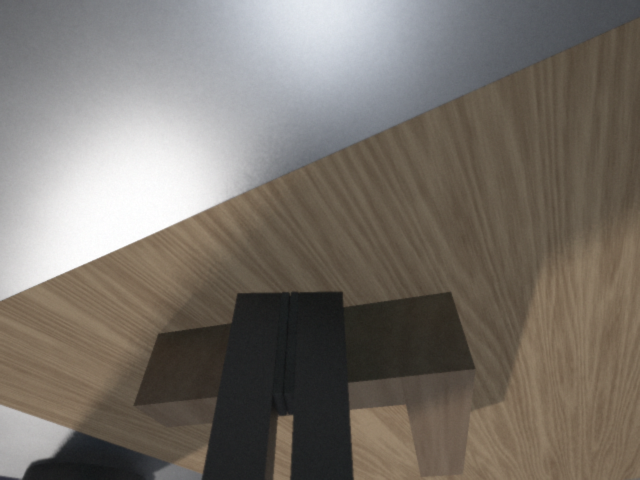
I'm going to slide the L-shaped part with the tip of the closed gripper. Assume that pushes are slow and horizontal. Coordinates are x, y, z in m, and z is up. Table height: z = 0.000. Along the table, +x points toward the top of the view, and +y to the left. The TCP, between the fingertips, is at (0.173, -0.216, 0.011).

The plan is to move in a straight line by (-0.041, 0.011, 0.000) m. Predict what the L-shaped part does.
It slides, and turns counterclockwise by about 15° (seen from above).

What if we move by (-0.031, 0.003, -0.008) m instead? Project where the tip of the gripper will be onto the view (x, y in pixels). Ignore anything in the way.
(290, 335)

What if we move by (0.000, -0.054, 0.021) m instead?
(496, 370)

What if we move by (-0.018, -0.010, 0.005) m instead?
(324, 348)
